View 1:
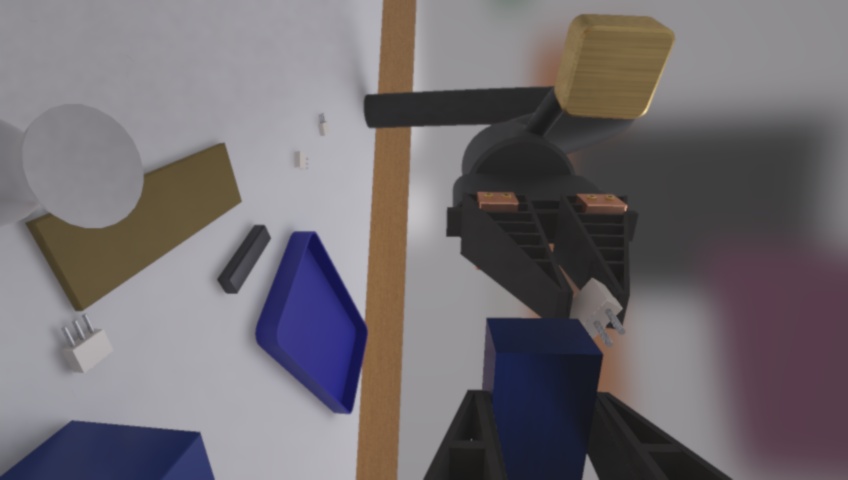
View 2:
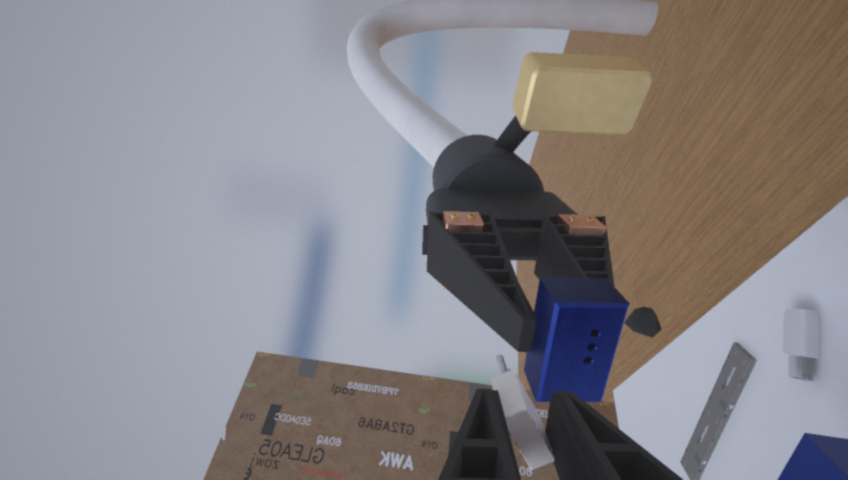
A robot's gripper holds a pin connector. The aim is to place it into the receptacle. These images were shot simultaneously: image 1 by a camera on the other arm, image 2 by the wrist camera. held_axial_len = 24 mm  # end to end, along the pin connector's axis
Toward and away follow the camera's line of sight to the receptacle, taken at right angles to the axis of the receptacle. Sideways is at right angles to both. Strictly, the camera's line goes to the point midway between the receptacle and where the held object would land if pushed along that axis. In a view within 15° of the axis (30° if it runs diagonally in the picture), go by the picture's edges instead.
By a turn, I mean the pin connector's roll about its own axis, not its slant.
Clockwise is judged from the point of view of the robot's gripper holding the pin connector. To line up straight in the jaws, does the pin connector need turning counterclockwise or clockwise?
Clockwise

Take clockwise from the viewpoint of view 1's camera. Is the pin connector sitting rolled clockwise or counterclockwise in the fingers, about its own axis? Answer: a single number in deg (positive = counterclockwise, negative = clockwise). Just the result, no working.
-31

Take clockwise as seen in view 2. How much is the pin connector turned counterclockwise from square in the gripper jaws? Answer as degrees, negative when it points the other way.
+31
